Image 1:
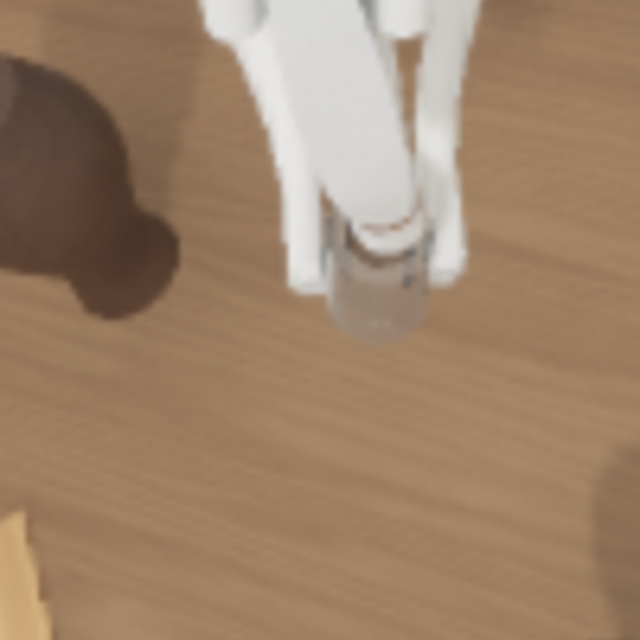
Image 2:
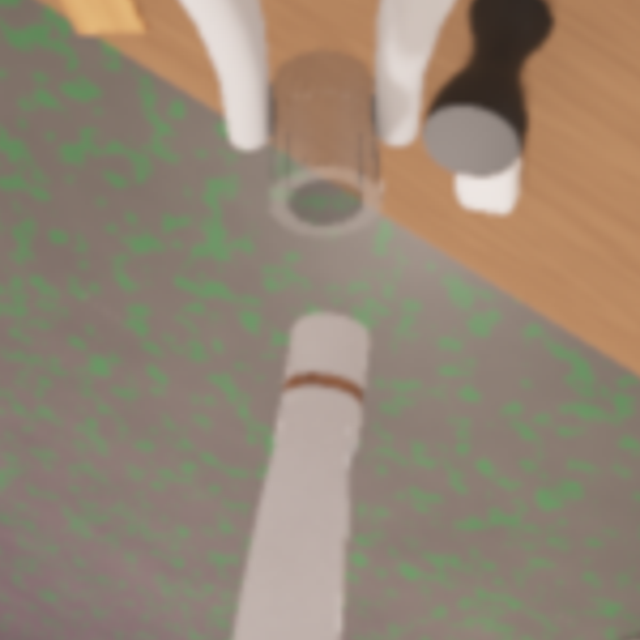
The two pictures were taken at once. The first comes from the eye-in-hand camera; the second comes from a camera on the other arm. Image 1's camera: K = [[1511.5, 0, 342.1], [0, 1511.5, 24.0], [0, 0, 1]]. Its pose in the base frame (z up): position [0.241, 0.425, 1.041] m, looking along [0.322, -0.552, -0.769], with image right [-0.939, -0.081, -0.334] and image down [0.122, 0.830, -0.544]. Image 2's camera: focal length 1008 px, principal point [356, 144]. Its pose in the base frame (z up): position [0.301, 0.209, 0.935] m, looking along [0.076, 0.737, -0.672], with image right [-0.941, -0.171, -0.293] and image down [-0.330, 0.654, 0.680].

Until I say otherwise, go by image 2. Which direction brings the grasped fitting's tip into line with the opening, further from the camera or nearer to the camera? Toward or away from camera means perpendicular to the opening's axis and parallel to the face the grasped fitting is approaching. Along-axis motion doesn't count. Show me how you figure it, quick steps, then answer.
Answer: Image 2: tip at [331, 331], opening at [325, 203]
Image 1: tip at [389, 218], opening at [380, 234]
Let g be the gap along the axis, d the offset away from image 2's camera, and s the offset to the right in image 2
s ≈ 0.4 mm
In image 2 it looks 17.7 mm out along the axis: 0.79 g + 0.61 d = 17.7
In image 1 it looks 2.3 mm out along the axis: 0.43 g - 0.89 d + 0.13 s = 2.3
Solving: g = 17.7 mm, d = 6.0 mm
Answer: Nearer
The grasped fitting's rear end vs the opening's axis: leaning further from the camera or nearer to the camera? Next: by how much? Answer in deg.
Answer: Further, 4°
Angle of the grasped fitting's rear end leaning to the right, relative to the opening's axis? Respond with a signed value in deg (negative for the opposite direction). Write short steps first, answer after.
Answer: Tip at [331, 331]
30 mm back along its center line: [301, 555]
If it were straight, that would be at [337, 551]
The difference has a component of 36.5 px to the left
At about 8.35 px/mm, that's 36.5 / 8.35 = 4.4 mm
Its rear end leans asin(4.4 / 30) = 8° that way, so its tip points to the right
Answer: -8
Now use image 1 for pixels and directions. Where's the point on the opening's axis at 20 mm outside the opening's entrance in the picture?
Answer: [383, 172]
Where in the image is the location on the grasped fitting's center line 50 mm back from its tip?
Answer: [339, 56]
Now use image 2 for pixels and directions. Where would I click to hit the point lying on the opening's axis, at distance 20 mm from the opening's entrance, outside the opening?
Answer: [328, 322]
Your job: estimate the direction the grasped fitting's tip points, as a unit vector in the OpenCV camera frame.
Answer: [0.11, -0.79, 0.60]
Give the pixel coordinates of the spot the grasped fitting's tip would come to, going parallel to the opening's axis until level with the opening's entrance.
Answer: [328, 228]
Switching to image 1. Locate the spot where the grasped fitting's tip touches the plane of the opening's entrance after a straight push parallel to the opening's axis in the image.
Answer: [386, 271]
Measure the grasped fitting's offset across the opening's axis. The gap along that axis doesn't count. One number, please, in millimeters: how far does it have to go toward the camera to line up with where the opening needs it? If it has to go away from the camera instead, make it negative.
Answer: -6.0 mm
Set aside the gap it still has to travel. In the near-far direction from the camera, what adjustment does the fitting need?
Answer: Move it farther from the camera.
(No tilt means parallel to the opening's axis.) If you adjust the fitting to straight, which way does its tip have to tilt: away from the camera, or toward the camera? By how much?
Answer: Toward the camera, 5 degrees
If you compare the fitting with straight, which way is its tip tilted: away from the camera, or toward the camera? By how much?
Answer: Away from the camera, 5 degrees
